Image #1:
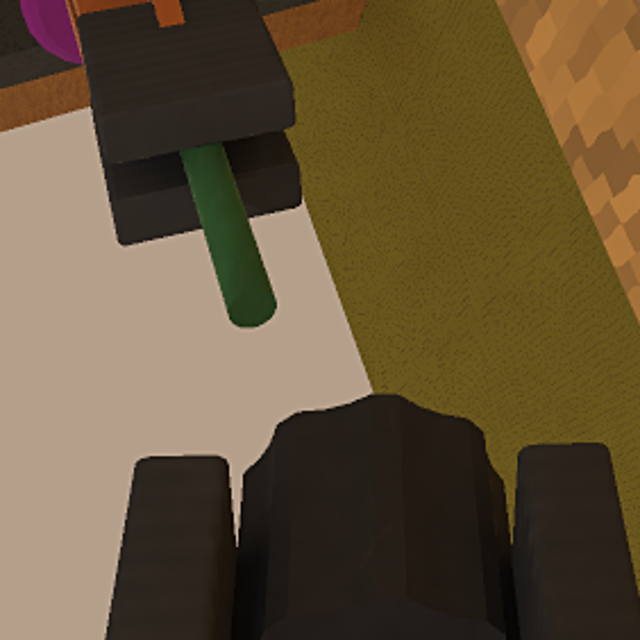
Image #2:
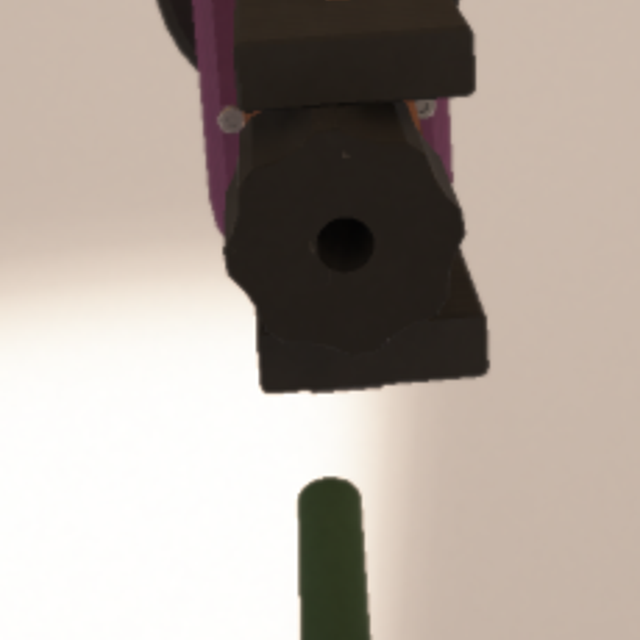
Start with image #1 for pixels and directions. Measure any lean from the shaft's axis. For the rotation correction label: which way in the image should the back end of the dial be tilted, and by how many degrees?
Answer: Right, 16°

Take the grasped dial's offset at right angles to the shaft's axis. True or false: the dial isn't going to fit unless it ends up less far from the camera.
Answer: False

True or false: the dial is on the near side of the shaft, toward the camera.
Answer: True

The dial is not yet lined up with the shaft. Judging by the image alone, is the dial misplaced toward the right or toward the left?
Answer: Toward the right

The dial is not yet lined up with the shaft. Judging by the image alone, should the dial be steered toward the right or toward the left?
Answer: Toward the left

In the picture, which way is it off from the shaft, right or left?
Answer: right
